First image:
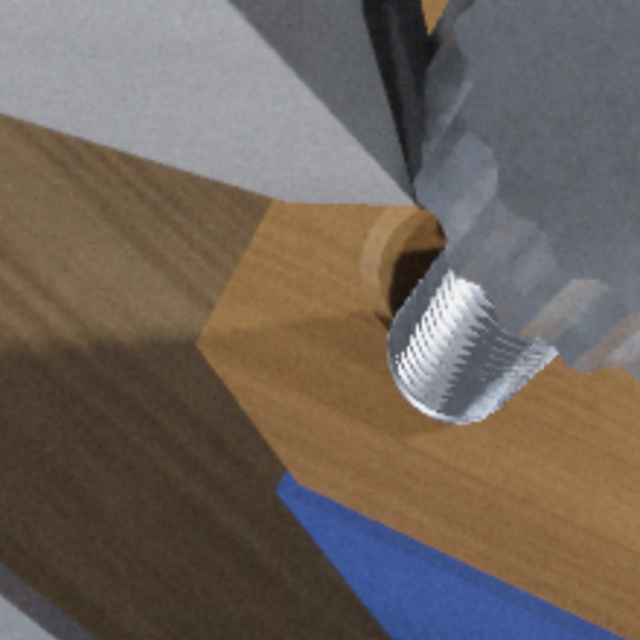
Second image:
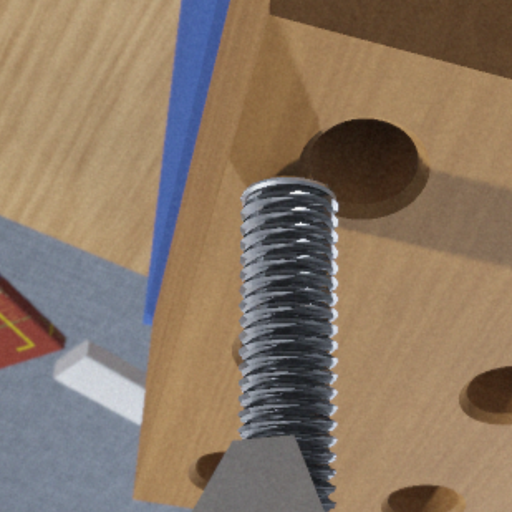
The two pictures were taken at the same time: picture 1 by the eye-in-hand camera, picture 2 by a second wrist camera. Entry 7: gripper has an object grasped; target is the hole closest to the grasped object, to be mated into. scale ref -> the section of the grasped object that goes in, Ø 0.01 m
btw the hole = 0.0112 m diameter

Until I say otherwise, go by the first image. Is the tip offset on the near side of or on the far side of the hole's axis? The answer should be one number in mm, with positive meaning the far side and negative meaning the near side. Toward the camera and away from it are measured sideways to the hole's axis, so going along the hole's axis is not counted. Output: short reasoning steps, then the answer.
The first image: tip at (451, 357), hole at (451, 266)
The second image: tip at (289, 195), hole at (363, 171)
Let g be the gap along the axis, d the offset away from the first image's camera, and s the offset to the right in the first image
s ≈ -2.1 mm
In the first image it looks -6.0 mm out along the axis: 0.4 g + 0.92 d + 0.02 s = -6.0
In the second image it looks 2.1 mm out along the axis: 0.68 g - 0.31 d + 0.66 s = 2.1
Solving: g = 1.8 mm, d = -7.3 mm
Answer: -7.3
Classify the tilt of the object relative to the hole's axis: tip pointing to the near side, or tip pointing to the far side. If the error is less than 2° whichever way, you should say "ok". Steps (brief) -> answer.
Tip at (451, 357)
30 mm back along its center line: (583, 212)
If it were straight, that would be at (383, 169)
The difference has a component of 84.7 px to the near side
At about 16.85 px/mm, that's 84.7 / 16.85 = 5.0 mm
Its rear end leans asin(5.0 / 30) = 10° that way, so its tip points to the far side
Answer: Far side
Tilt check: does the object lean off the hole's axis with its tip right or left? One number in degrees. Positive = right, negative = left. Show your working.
Tip at (451, 357)
30 mm back along its center line: (583, 212)
If it were straight, that would be at (383, 169)
The difference has a component of 177.2 px right
At about 17.69 px/mm, that's 177.2 / 17.69 = 10.0 mm
Its rear end leans asin(10.0 / 30) = 19° that way, so its tip points left
Answer: -19
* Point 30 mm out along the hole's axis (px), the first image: (385, 57)
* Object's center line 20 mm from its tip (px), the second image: (287, 388)
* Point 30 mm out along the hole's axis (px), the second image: (365, 417)
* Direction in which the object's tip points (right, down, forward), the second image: [0.01, -0.99, 0.11]
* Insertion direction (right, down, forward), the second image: [0.02, -0.88, 0.47]
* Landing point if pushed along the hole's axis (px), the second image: (289, 182)
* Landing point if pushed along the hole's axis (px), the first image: (454, 366)
